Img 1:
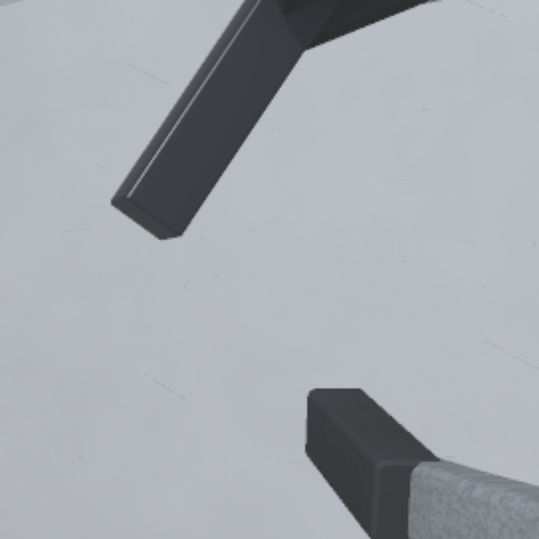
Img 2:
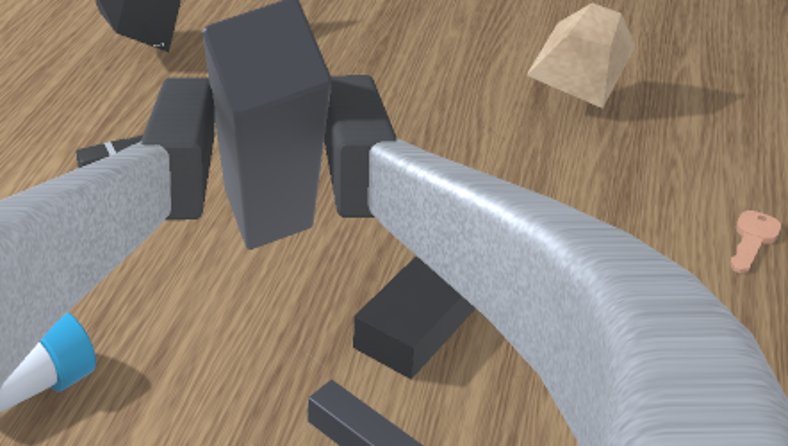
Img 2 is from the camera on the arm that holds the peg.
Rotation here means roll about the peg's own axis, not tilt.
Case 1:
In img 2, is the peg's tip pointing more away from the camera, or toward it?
away
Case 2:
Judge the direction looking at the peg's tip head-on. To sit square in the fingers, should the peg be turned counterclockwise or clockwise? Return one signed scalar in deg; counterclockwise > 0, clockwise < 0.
+20
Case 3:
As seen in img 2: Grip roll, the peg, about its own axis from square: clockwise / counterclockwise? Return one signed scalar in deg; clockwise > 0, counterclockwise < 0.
-20
